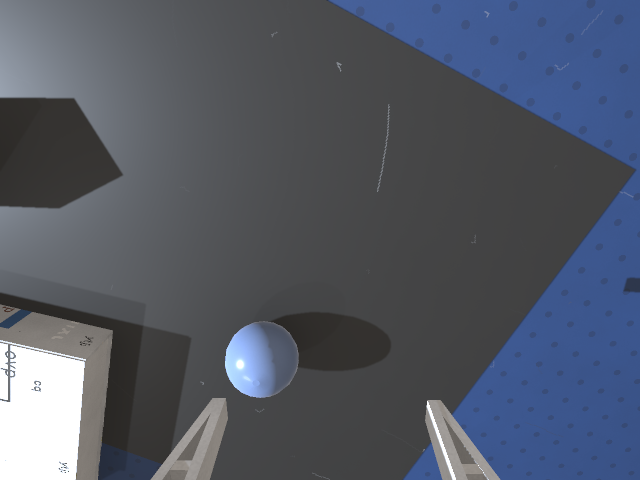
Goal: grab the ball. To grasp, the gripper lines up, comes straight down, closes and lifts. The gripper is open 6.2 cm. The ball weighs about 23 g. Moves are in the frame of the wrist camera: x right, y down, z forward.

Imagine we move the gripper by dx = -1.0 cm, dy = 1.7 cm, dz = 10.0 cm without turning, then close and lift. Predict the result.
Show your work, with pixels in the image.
Open fingertips: (250, 362) and (360, 363)
Their height above the table: 2.5 cm
Way in: a finger hits the ball at (245, 380).
Answer: A finger hits the ball on the way in.

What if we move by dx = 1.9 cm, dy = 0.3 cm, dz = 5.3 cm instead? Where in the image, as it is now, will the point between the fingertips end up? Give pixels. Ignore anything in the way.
(367, 363)

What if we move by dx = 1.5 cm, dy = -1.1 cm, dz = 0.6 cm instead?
(373, 367)

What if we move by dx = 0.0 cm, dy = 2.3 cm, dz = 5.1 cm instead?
(324, 410)
